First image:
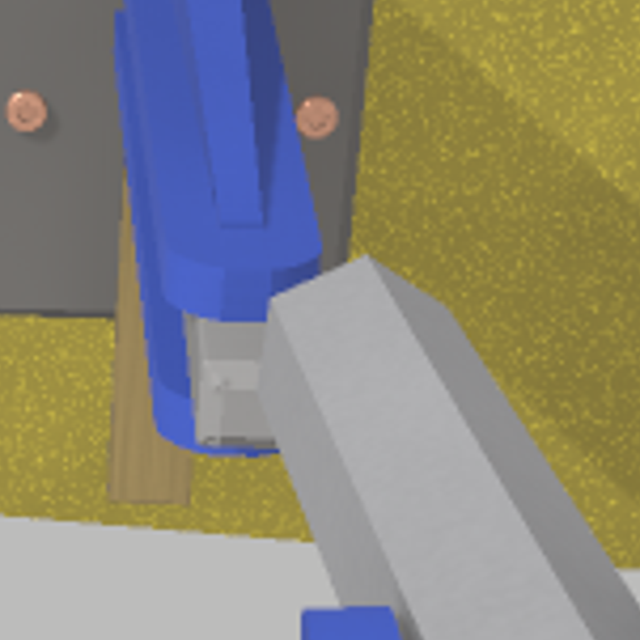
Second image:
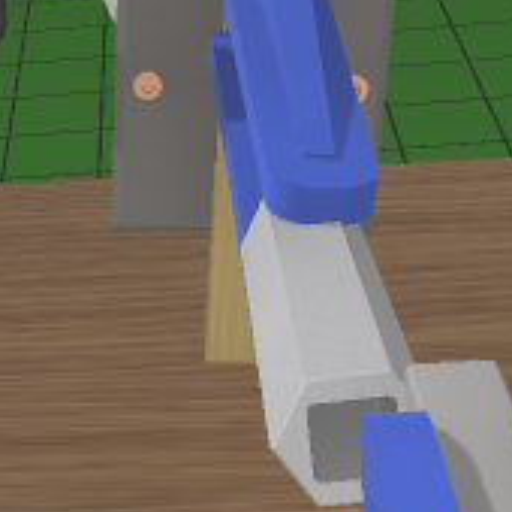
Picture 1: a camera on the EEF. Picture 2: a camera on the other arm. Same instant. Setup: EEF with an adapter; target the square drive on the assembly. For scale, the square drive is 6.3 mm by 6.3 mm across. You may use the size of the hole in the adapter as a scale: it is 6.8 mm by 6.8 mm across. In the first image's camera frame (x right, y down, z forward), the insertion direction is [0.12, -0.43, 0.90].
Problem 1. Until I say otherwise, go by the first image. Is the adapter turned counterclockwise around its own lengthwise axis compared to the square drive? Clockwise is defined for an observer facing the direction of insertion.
no
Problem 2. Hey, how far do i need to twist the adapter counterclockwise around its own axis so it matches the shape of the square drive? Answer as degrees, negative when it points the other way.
3
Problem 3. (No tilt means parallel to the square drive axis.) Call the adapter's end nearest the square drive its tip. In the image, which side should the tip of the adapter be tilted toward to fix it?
Right
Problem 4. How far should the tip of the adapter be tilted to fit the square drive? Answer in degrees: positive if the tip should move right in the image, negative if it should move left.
+5°
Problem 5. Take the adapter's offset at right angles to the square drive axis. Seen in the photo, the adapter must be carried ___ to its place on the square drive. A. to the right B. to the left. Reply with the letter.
B
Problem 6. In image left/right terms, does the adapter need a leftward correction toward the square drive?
Yes
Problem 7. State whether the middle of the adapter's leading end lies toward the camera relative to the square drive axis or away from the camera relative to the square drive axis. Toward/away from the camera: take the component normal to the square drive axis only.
toward
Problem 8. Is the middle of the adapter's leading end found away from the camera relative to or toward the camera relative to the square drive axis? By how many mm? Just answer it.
toward, 4.6 mm
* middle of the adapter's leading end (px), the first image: (350, 348)
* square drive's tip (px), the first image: (248, 413)
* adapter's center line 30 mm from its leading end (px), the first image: (466, 576)
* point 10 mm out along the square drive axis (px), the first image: (258, 481)
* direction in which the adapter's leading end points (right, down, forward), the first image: [0.03, -0.42, 0.91]
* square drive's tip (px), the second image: (448, 391)
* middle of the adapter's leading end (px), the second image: (354, 440)
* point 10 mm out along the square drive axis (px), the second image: (426, 329)
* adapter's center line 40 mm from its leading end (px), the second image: (308, 266)
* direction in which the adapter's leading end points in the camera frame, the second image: [-0.11, 0.35, -0.93]
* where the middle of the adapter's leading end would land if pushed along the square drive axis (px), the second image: (359, 463)
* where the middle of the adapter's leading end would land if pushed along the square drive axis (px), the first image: (344, 328)
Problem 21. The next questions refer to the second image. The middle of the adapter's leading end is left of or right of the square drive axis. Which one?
left
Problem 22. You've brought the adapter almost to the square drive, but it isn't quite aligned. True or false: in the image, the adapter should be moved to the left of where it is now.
False
